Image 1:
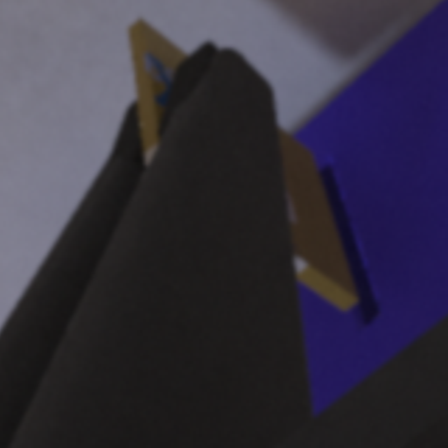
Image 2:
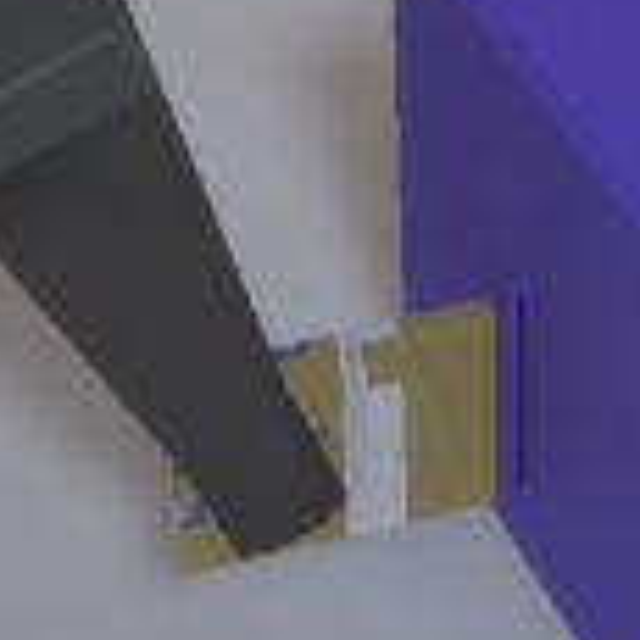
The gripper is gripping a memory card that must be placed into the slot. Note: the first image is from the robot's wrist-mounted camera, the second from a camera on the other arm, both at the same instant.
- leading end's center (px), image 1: (328, 226)
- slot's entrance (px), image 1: (343, 236)
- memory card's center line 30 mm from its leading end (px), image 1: (155, 98)
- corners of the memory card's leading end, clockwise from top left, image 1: (300, 162), (313, 152), (360, 301), (345, 312)
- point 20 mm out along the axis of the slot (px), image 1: (225, 164)
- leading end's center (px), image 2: (491, 402)
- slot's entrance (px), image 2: (517, 393)
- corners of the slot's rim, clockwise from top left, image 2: (512, 286), (522, 302), (522, 495), (512, 480)
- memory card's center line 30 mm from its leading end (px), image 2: (190, 474)
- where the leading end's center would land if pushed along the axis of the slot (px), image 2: (517, 394)
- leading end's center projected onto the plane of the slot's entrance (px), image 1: (342, 235)

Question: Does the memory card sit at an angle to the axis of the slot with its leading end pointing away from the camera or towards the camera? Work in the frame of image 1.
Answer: away

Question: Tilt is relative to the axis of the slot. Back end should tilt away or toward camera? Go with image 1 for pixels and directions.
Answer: away

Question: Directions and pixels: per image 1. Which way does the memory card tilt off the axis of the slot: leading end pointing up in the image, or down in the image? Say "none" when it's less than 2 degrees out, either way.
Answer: down

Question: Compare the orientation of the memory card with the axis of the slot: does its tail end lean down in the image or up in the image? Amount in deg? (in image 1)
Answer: up, 4 degrees
